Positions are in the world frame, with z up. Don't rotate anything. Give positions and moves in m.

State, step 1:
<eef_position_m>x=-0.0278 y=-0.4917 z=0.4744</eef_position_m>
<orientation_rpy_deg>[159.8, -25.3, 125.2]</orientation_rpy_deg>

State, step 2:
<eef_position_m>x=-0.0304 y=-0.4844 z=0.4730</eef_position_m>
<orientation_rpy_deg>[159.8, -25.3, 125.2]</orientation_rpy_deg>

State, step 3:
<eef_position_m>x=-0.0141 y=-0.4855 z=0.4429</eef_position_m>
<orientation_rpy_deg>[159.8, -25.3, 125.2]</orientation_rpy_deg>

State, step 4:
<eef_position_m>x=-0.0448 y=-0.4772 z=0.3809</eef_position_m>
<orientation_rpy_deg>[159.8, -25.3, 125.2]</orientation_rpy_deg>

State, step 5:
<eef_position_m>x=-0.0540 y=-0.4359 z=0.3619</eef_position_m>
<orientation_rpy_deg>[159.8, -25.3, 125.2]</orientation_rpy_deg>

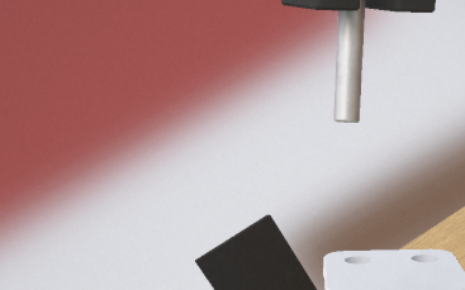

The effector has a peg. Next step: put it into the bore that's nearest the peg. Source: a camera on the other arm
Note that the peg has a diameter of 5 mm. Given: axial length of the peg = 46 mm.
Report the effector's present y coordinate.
-0.4359
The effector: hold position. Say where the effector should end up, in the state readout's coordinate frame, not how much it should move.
x=-0.0540 y=-0.4359 z=0.3619
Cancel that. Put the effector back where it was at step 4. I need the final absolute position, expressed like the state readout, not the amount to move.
x=-0.0448 y=-0.4772 z=0.3809
